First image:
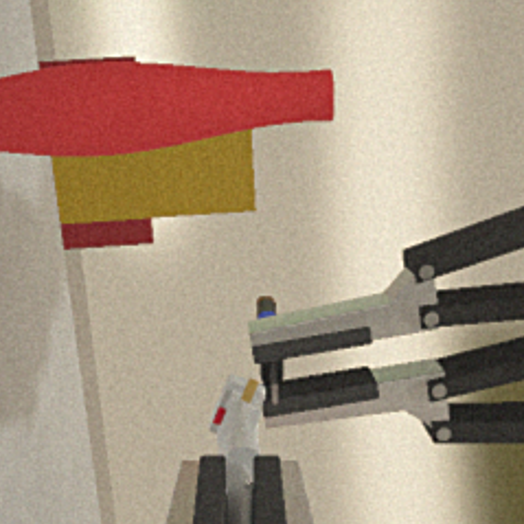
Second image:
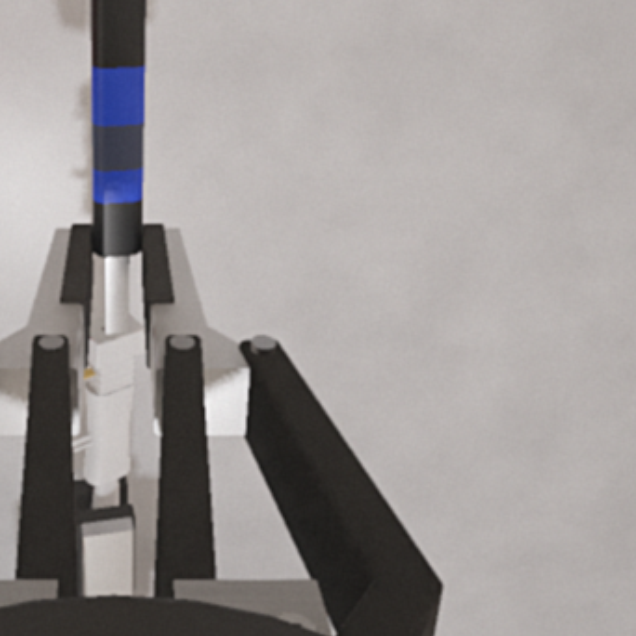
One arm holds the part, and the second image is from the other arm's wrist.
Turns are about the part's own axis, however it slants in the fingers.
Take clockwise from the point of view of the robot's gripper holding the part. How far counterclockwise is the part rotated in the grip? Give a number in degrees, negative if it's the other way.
-22
